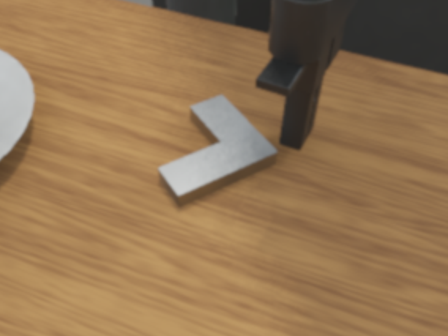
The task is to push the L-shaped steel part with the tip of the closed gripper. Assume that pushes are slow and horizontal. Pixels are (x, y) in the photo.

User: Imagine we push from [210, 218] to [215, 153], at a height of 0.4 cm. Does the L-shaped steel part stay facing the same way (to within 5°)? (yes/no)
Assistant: no
